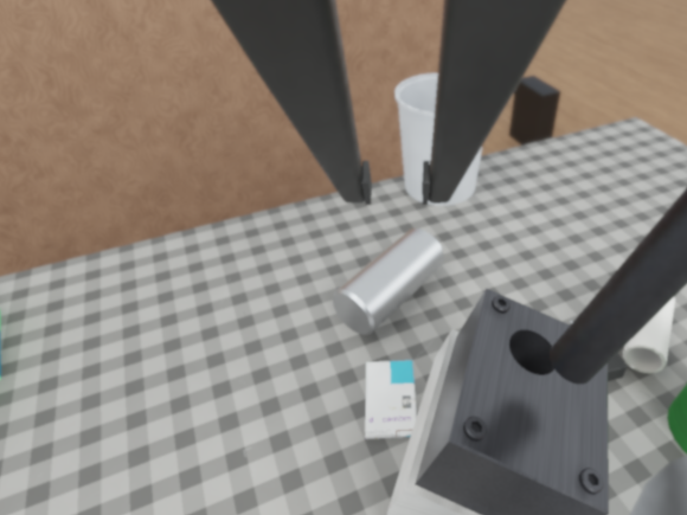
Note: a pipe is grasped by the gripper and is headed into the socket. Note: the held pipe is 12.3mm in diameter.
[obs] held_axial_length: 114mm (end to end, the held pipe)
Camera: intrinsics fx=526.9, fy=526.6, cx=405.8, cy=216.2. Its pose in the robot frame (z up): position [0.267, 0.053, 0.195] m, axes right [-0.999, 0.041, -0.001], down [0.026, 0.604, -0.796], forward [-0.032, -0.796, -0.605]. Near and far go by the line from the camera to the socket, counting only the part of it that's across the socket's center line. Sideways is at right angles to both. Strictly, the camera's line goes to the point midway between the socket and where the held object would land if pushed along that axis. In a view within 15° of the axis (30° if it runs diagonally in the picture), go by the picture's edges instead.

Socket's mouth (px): [533, 351]
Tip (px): [571, 362]
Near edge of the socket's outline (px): [520, 365]
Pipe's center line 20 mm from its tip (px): [612, 317]
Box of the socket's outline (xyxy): [509, 329, 557, 375]
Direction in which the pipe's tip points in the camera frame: [-0.29, 0.71, 0.65]
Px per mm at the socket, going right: 3.6
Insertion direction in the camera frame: [-0.29, 0.71, 0.65]
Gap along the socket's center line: 15.7 mm
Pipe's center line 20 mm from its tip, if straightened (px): [612, 317]
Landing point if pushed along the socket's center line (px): [543, 392]

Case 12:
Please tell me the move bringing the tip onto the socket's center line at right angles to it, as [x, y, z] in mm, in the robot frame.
[0.1, -13.1, 1.4]

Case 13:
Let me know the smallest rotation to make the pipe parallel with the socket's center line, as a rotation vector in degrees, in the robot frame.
[0, 0, 0]

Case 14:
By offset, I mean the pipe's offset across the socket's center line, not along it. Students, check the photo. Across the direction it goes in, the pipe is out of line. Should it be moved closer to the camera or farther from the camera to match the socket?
Farther

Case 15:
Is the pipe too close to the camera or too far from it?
Too close

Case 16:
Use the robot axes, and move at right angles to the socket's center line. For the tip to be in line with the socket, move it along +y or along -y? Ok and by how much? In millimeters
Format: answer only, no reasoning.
13.1 mm -y
